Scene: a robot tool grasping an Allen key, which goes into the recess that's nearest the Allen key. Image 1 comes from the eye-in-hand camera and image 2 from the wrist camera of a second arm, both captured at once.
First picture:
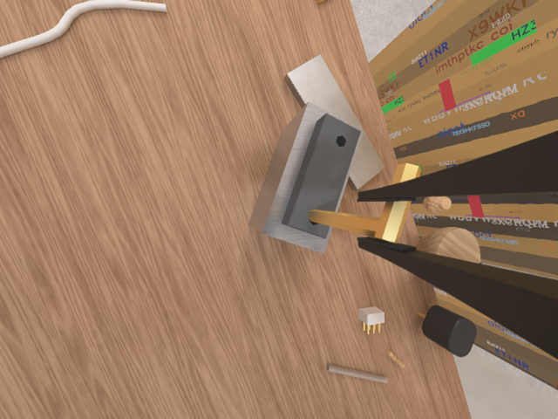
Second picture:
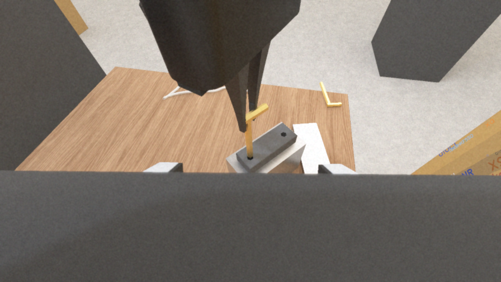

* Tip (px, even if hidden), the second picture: [250, 155]
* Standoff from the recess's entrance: 0.3 mm
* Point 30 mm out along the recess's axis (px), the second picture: [249, 145]
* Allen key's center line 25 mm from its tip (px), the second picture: [249, 145]
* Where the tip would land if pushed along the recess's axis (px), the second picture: [250, 155]
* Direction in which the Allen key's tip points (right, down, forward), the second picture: [0.04, 0.56, 0.82]
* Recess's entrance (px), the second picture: [250, 157]
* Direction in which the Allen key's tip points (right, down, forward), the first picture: [-0.27, -0.03, 0.96]
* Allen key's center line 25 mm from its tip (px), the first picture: [328, 218]
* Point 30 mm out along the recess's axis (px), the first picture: [335, 222]
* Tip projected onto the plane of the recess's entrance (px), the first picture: [312, 215]
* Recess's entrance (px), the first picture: [315, 219]
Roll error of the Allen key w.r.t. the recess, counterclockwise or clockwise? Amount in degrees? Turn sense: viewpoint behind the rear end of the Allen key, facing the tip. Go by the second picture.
Counterclockwise, 0.3°
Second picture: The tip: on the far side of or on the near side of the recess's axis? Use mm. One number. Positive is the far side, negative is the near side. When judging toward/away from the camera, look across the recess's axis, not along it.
3.7
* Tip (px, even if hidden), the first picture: [312, 215]
